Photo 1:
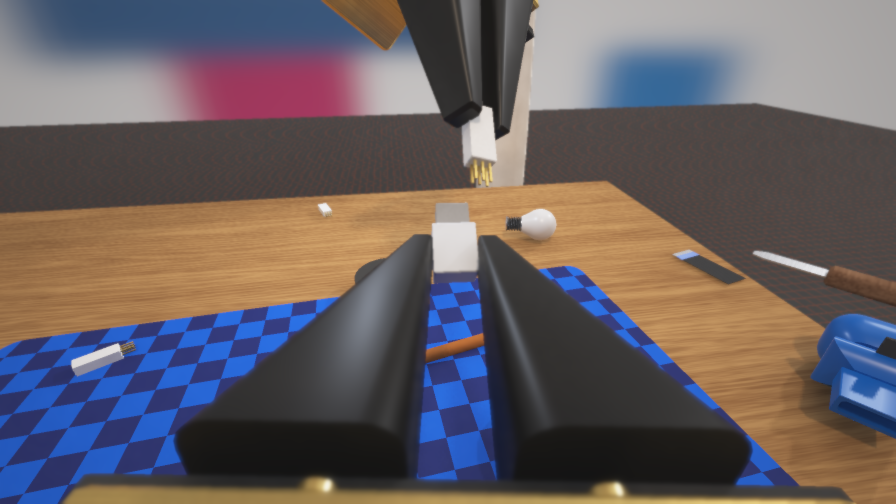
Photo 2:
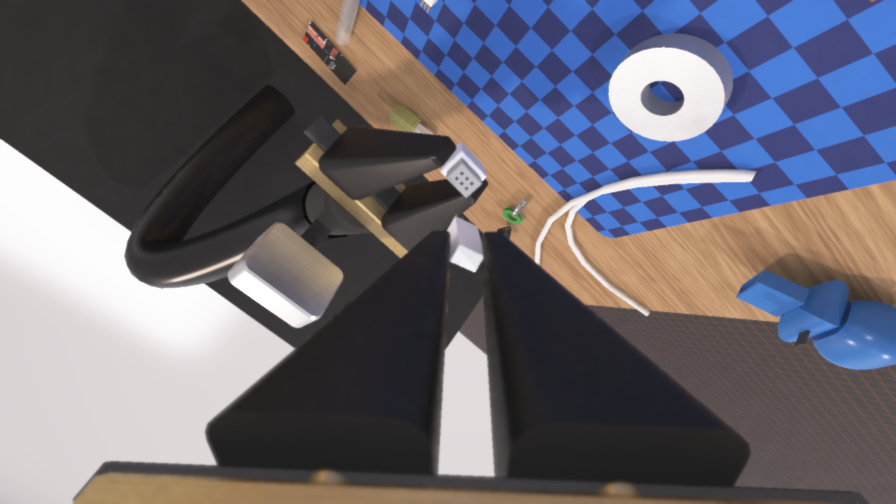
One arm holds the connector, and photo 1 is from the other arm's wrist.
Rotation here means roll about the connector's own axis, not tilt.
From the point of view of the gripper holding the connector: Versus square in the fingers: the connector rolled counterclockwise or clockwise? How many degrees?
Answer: clockwise, 27.4°
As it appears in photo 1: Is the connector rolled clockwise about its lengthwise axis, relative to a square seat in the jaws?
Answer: no
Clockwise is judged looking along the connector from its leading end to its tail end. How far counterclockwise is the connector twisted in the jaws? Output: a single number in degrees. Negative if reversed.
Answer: 27.4
